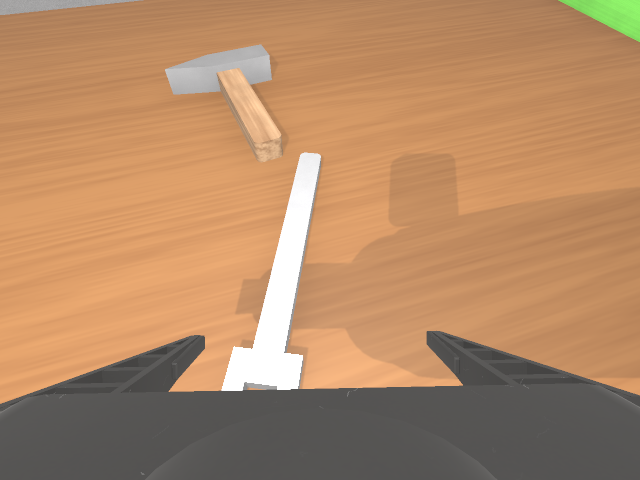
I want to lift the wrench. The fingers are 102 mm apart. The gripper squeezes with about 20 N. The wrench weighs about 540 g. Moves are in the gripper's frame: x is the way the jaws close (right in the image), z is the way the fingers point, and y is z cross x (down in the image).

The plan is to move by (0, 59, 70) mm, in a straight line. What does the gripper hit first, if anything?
The wrench
